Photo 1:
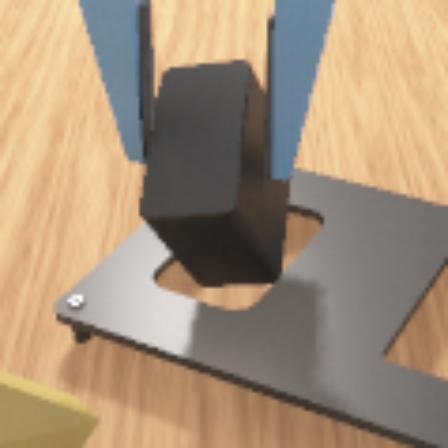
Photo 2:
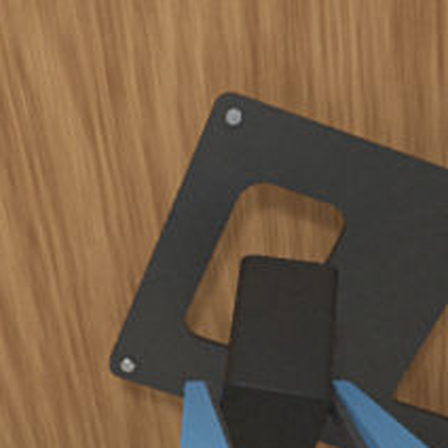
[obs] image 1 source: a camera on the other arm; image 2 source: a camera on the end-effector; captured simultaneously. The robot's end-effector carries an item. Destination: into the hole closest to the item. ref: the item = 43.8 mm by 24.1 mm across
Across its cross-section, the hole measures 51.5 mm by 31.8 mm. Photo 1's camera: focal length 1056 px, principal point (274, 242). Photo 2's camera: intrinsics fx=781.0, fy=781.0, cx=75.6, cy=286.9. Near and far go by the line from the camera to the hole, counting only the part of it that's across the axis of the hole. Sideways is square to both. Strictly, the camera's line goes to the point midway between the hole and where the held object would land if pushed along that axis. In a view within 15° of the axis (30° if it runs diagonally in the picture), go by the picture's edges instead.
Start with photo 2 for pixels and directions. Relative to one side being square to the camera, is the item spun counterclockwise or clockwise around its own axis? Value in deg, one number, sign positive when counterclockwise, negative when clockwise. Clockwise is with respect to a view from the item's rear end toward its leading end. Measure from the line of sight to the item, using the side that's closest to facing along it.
-4
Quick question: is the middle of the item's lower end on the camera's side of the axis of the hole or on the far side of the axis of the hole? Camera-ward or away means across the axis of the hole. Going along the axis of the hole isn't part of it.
Far side
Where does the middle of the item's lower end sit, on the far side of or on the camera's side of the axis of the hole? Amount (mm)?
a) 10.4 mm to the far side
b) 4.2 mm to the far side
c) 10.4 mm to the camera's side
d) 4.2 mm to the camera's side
b
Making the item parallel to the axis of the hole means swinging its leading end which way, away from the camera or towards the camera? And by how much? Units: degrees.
22° away
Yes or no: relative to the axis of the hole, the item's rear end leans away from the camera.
Yes
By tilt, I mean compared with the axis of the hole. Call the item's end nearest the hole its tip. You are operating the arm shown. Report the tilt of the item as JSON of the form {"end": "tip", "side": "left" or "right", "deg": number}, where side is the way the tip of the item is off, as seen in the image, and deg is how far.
{"end": "tip", "side": "right", "deg": 21}
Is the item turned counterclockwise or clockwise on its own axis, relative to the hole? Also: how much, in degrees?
19° counterclockwise
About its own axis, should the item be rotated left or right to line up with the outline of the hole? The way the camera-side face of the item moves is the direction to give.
Right
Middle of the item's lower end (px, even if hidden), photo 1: (245, 213)
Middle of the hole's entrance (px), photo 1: (241, 247)
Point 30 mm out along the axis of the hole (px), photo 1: (235, 155)
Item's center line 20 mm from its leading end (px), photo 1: (221, 175)
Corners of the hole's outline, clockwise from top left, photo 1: (142, 282), (238, 189), (332, 215), (245, 315)
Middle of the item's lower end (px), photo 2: (279, 308)
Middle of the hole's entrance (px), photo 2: (262, 275)
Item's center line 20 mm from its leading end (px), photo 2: (273, 370)
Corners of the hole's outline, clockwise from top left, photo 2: (248, 176), (355, 213), (276, 365), (177, 333)
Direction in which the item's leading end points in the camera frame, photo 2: [0.23, -0.78, 0.58]
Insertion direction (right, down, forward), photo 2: [0.06, -0.42, 0.91]
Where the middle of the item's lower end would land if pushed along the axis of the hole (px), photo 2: (270, 287)
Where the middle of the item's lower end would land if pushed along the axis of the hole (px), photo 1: (248, 255)
